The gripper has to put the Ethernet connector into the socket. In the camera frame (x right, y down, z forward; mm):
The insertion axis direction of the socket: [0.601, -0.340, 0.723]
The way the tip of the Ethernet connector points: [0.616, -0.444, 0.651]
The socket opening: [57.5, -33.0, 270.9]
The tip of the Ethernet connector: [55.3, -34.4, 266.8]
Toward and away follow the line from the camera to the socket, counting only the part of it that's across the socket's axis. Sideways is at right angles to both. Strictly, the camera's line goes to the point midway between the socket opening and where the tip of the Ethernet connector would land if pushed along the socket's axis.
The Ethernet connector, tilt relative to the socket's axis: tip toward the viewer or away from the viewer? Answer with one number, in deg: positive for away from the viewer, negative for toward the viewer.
-5

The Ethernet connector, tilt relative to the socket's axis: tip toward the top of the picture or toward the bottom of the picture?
up

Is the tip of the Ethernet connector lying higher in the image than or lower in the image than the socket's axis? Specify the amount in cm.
0.23 cm higher

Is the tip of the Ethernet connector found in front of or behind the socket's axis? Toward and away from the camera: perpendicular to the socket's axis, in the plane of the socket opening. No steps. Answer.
in front
